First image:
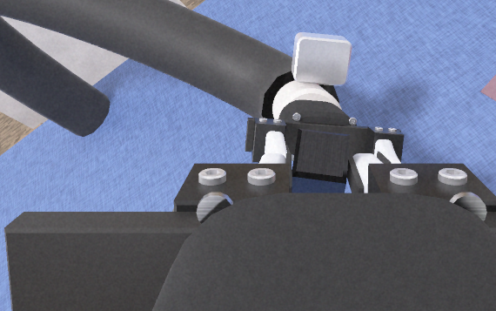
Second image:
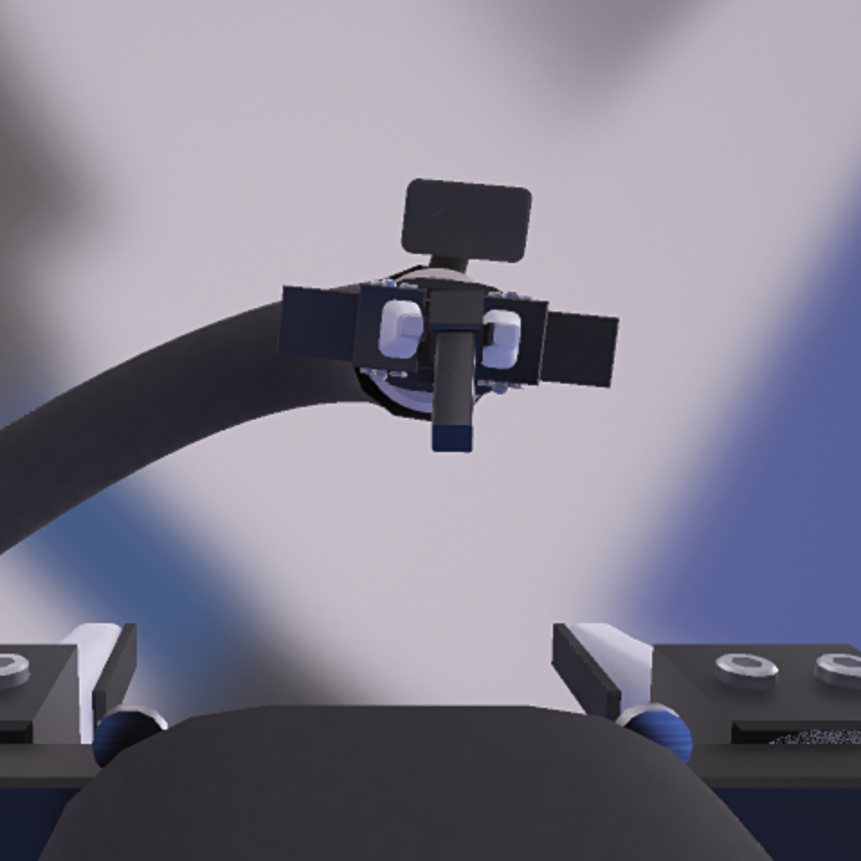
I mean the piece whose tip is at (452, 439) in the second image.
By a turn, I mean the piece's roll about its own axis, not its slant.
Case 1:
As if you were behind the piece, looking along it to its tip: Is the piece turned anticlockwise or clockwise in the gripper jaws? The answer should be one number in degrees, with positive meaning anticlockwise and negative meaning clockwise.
-8.0
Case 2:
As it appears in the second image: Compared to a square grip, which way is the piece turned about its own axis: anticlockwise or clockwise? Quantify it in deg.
Anticlockwise, 8.0°
